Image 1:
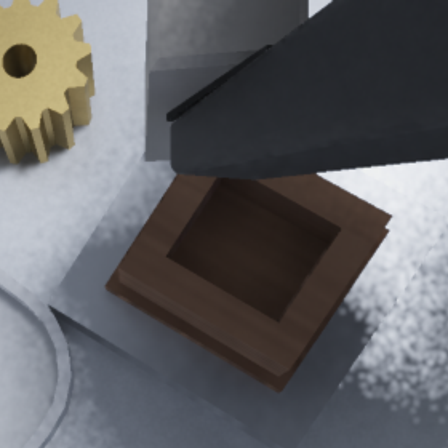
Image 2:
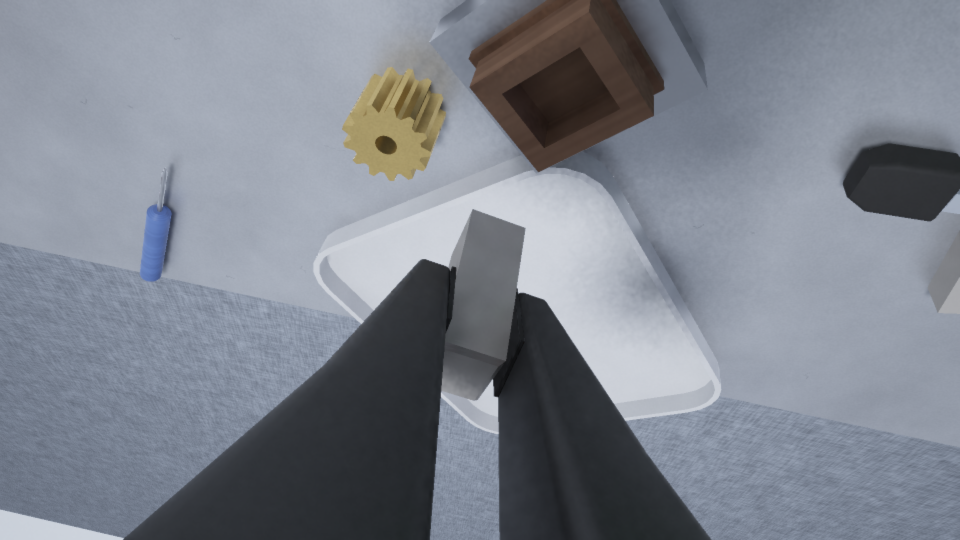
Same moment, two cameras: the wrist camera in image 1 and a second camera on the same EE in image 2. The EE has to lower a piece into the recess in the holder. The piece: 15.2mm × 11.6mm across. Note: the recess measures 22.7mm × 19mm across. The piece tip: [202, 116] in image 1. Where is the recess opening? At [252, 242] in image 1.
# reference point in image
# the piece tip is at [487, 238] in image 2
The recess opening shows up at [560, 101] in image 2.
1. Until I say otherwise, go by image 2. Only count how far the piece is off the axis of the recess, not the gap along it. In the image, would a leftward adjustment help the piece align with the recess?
No
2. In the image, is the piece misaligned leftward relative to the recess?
Yes
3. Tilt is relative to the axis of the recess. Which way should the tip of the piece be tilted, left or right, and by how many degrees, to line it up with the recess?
Right, 2 degrees
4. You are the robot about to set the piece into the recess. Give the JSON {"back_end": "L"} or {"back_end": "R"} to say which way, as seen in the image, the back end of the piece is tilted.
{"back_end": "R"}
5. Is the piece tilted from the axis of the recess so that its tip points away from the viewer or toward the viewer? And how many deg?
0°
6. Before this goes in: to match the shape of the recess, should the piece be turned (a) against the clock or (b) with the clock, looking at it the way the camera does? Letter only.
b
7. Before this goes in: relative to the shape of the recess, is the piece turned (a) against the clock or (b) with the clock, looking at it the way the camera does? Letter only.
a
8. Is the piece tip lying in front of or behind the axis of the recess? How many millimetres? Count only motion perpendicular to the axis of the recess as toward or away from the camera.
behind, 9.3 mm
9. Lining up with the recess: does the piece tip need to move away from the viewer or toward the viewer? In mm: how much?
toward, 9.3 mm
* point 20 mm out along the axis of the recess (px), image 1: [268, 213]
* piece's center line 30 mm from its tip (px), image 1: [224, 22]
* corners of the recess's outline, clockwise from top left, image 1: [225, 163], [342, 228], [278, 322], [165, 256]
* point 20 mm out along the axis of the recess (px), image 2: [552, 149]
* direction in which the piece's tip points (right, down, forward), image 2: [0.15, -0.74, 0.65]
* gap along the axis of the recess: 42.7 mm
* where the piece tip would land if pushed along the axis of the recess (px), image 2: [516, 125]
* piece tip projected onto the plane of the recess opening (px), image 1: [185, 202]
